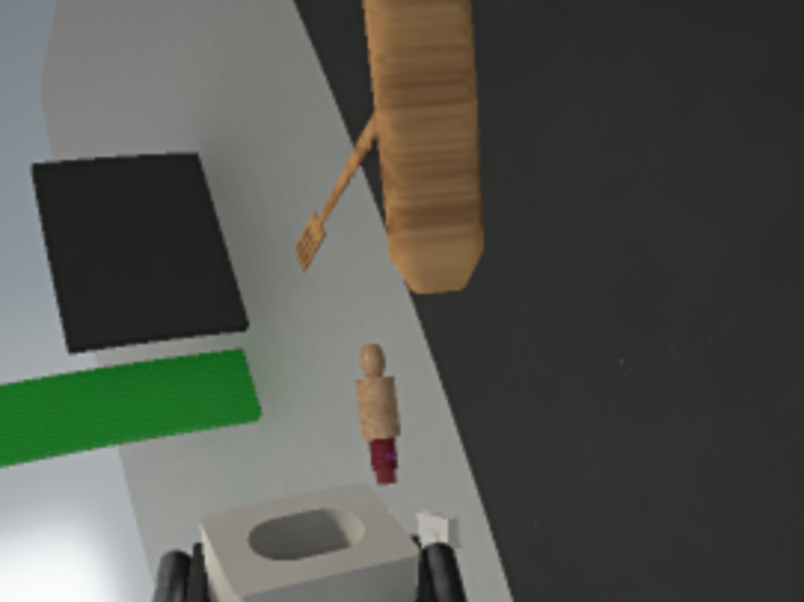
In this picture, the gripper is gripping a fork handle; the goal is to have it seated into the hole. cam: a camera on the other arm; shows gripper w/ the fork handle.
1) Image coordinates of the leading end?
(438, 286)
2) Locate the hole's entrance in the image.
(306, 533)
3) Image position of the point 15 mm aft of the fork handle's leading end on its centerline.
(429, 150)
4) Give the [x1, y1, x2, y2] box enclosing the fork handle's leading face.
[411, 279, 466, 293]
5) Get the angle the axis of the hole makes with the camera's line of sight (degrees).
55.9 deg
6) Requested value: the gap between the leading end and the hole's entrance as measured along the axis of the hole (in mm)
27.1 mm
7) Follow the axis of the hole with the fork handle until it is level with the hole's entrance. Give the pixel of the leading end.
(426, 502)
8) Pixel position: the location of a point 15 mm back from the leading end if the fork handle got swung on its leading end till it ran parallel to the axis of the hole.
(444, 147)
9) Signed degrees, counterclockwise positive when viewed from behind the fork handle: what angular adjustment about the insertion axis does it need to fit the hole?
+16.7
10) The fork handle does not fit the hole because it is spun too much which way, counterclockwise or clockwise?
clockwise
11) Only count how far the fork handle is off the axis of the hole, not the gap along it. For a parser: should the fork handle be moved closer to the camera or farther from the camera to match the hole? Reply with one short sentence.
It should be moved closer to the camera.
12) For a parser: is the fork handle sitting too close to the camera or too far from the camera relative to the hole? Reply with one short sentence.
It is too far from the camera.
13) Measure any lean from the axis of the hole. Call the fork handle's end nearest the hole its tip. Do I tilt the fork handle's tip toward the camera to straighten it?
Yes.
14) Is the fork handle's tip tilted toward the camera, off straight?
No.
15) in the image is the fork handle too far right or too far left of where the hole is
too far right
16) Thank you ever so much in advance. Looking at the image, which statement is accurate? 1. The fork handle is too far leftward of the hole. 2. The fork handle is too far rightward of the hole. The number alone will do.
2
